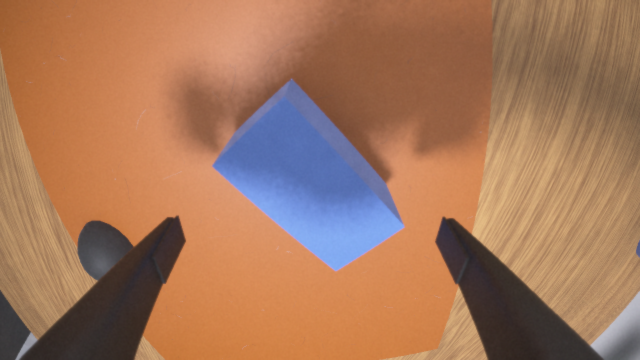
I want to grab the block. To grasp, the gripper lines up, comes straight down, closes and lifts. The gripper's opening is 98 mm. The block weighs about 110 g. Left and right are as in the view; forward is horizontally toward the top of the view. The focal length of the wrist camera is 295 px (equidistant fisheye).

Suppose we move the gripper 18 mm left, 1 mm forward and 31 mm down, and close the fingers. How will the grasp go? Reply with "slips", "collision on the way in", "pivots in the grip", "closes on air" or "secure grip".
collision on the way in

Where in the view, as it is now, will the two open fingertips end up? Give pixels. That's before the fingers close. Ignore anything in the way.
(171, 185) and (378, 187)

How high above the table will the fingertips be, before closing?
27 mm
